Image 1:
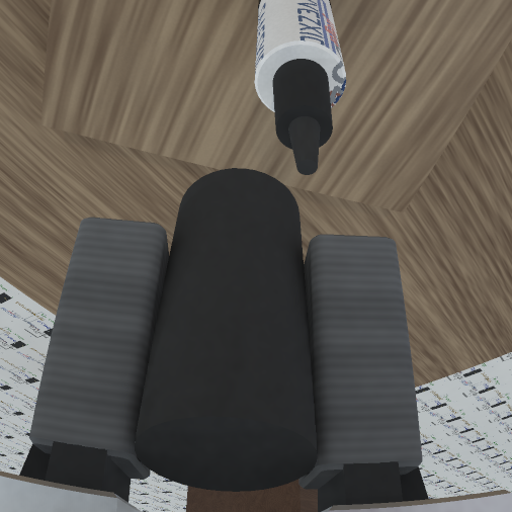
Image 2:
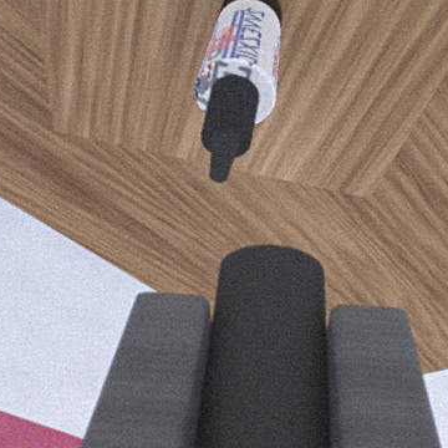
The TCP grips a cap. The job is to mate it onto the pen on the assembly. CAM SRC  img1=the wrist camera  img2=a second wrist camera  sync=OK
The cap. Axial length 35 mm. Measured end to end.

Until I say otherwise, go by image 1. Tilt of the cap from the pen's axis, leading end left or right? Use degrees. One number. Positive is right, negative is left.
-1
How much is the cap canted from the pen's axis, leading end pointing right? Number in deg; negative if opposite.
-1
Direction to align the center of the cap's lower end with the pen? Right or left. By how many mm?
10.2 mm right
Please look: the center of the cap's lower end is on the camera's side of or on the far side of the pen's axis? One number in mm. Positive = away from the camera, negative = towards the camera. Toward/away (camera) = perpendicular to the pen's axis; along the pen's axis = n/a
-5.1
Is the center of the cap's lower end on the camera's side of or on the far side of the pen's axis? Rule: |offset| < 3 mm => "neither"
Camera's side
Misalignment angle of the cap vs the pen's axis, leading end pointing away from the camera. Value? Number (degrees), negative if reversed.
7
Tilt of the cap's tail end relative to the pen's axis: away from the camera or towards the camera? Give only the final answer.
Towards
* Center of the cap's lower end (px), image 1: (239, 217)
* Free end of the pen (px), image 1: (307, 167)
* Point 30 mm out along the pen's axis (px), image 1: (317, 322)
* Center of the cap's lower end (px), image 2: (271, 269)
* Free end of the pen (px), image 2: (218, 176)
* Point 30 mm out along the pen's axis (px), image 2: (184, 340)
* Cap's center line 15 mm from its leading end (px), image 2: (266, 374)
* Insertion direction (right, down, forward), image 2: [0.07, -0.65, 0.76]
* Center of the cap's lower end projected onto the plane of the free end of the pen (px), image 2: (275, 194)
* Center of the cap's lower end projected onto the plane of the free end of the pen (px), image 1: (244, 143)
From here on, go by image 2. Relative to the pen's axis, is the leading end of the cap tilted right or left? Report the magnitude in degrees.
1° left
